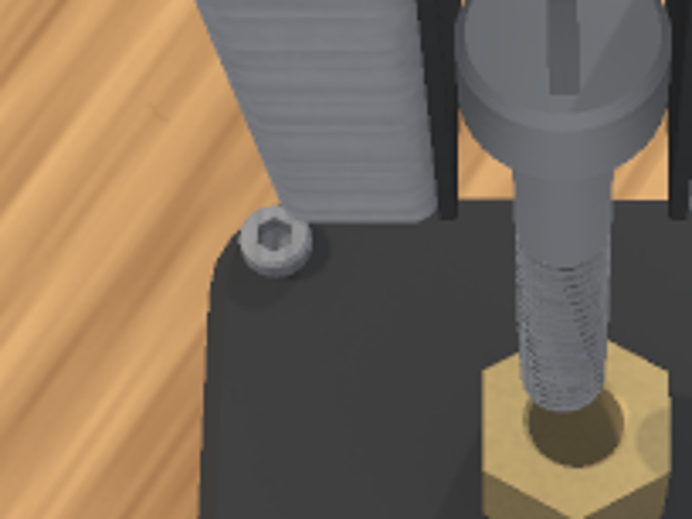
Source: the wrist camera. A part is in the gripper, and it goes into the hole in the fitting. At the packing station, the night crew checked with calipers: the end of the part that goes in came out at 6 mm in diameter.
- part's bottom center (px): (563, 376)
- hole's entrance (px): (576, 420)
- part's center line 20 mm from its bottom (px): (563, 201)
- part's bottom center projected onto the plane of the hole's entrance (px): (560, 420)

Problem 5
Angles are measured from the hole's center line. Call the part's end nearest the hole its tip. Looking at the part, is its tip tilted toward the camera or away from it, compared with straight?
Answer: toward

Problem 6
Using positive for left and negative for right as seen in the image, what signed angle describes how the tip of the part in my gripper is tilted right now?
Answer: -2°

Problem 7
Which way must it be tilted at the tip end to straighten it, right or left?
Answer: left
